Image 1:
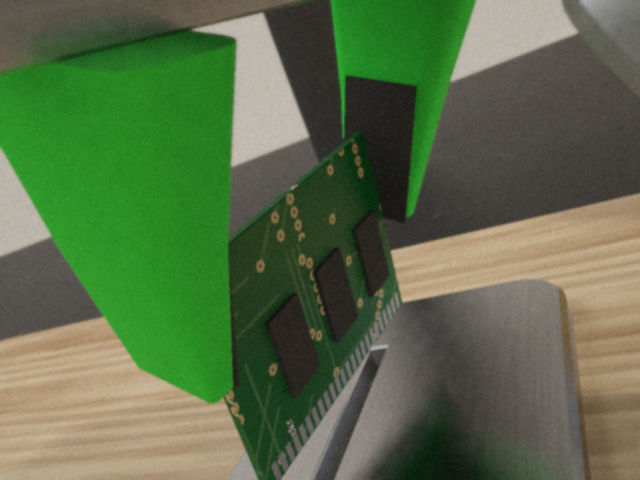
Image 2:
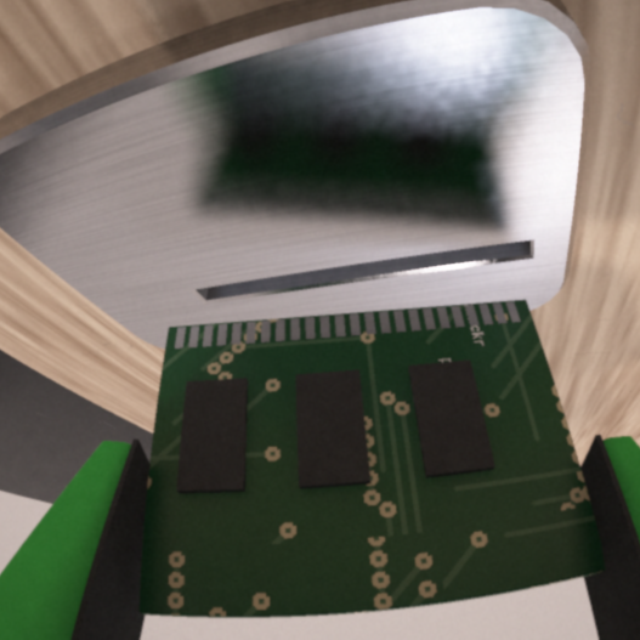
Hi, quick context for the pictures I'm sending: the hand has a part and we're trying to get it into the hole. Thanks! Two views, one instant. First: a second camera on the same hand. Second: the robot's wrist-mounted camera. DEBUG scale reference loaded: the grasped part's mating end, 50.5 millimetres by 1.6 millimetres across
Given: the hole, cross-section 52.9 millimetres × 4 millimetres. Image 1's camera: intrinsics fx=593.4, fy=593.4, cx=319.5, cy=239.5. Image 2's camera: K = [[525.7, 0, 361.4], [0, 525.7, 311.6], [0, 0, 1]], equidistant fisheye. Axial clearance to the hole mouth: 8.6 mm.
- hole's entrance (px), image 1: (346, 422)
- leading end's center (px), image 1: (344, 382)
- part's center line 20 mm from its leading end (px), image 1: (317, 292)
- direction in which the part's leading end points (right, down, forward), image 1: [0.25, 0.87, 0.43]
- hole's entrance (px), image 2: (353, 273)
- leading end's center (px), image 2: (348, 315)
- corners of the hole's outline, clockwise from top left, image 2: (194, 291), (531, 241), (530, 257), (205, 302)
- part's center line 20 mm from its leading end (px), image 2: (361, 450)
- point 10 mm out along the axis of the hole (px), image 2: (353, 333)
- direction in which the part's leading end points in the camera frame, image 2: [-0.09, -0.77, 0.63]
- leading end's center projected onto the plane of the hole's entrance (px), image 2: (348, 263)
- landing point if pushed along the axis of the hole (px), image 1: (360, 421)

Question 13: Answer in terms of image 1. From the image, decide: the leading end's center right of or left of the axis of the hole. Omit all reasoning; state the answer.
right

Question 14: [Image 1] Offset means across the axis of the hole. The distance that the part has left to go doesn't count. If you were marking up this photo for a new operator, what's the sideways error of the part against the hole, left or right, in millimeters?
Right, 2.5 mm

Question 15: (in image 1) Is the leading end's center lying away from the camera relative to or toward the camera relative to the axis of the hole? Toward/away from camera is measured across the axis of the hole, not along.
toward

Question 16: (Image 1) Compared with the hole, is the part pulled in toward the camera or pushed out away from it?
Pulled in

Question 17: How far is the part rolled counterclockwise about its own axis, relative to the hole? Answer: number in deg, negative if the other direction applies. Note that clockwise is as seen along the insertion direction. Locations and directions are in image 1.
-14

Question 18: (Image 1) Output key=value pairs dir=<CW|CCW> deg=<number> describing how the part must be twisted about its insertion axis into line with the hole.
dir=CCW deg=14

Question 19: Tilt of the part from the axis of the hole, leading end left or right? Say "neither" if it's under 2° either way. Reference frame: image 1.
left

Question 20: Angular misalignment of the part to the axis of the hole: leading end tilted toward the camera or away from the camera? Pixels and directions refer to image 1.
away

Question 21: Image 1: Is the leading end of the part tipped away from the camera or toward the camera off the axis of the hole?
away

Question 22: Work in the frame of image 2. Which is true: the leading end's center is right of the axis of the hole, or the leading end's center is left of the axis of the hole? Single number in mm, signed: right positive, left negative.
-0.7
